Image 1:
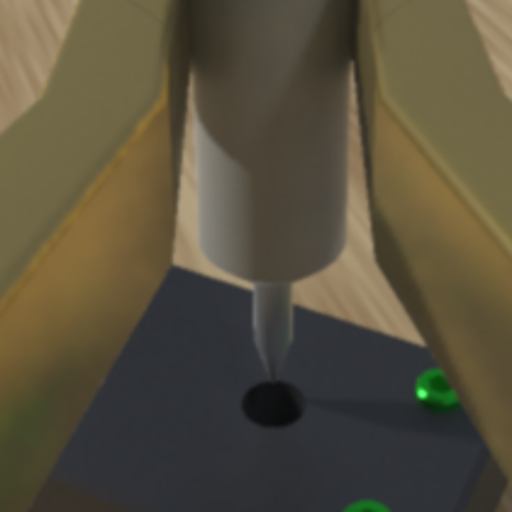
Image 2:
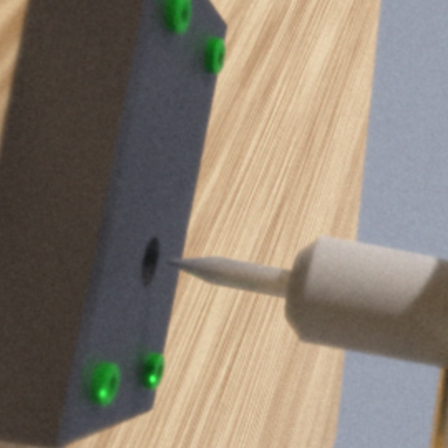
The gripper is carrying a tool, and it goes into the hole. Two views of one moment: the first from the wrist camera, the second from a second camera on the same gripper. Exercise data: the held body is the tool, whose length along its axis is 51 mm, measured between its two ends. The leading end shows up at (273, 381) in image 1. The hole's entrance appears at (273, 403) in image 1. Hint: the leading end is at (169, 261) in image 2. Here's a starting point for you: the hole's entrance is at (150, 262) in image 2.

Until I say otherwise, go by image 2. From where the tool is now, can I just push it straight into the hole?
Yes. It's lined up and straight, so slide it straight in.
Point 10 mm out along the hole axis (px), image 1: (272, 307)
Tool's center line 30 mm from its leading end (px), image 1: (271, 62)
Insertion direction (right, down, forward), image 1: [0.01, 0.90, 0.44]
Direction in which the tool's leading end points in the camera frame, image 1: [0.01, 0.90, 0.44]
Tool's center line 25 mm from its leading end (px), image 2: (408, 306)
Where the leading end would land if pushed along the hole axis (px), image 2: (153, 258)
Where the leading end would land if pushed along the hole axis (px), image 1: (273, 395)

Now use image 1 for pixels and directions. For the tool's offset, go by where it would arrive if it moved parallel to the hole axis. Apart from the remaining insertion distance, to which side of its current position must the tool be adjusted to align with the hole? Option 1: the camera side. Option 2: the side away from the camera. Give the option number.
1

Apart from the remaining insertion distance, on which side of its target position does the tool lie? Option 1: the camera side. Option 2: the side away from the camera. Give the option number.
2

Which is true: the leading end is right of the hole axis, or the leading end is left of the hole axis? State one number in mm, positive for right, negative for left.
0.0
